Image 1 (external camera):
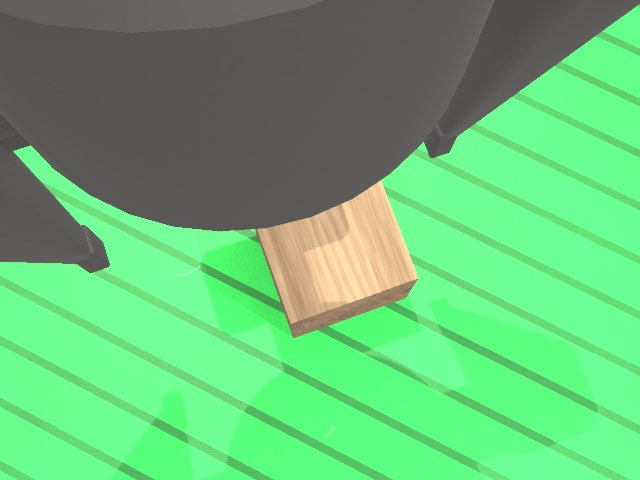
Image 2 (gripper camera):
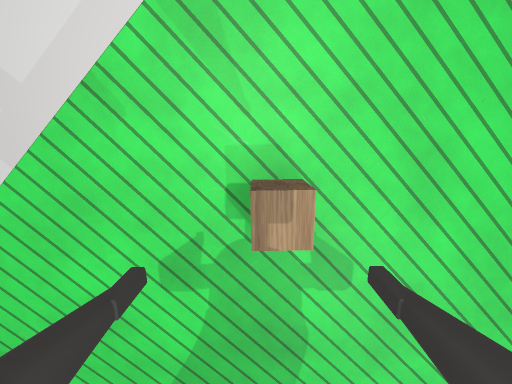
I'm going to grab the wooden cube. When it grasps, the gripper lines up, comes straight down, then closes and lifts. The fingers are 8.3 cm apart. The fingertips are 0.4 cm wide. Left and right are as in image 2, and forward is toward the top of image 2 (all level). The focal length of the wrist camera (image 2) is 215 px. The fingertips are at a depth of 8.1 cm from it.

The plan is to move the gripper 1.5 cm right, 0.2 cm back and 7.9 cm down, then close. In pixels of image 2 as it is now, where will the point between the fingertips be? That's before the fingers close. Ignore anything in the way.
(276, 212)

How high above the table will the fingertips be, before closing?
2.5 cm

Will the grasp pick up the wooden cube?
Yes

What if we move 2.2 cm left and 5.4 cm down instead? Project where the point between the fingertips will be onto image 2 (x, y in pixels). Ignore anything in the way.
(220, 222)

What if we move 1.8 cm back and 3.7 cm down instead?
(256, 263)

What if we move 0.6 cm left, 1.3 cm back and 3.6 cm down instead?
(245, 256)

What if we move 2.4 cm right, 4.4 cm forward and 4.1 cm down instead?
(302, 151)

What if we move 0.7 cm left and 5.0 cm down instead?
(245, 225)

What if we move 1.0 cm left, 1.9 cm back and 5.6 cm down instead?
(241, 248)

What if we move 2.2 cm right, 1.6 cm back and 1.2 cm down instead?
(305, 289)
